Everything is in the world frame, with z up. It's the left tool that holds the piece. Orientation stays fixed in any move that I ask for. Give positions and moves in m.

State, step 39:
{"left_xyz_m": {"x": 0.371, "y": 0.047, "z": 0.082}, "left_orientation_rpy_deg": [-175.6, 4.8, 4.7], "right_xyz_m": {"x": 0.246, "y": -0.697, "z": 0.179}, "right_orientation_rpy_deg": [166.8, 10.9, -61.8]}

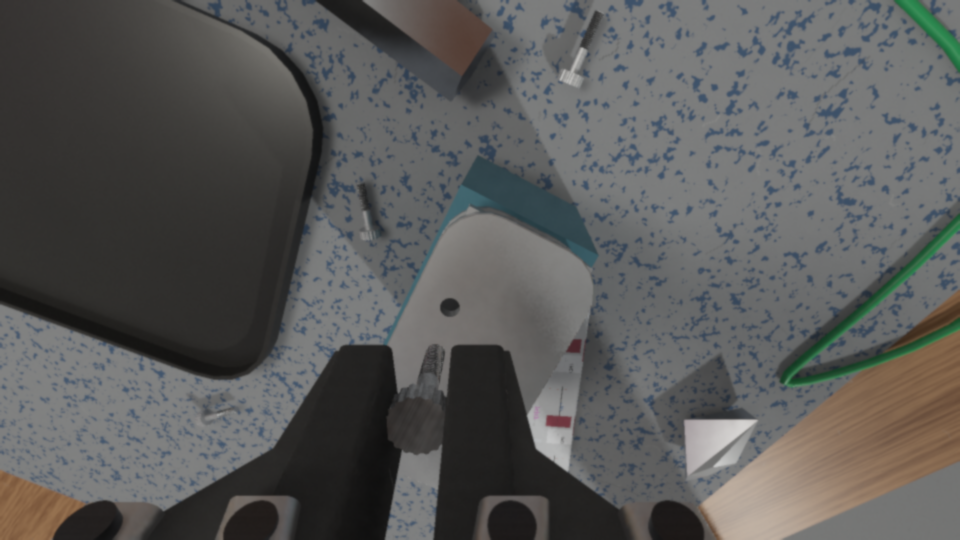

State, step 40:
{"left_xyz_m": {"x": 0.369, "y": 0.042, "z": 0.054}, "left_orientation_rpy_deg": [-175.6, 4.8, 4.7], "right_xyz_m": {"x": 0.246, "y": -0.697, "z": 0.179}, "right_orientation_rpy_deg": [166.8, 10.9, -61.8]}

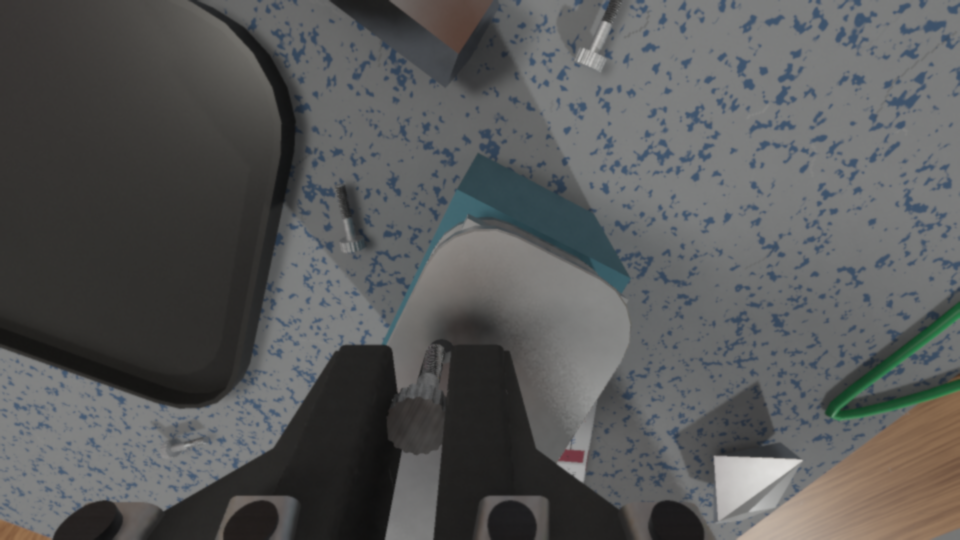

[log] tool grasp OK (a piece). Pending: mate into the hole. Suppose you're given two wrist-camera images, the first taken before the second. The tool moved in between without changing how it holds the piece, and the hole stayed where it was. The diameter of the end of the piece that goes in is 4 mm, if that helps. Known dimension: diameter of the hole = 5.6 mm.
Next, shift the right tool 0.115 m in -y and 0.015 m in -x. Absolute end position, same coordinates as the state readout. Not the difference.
{"x": 0.231, "y": -0.812, "z": 0.179}
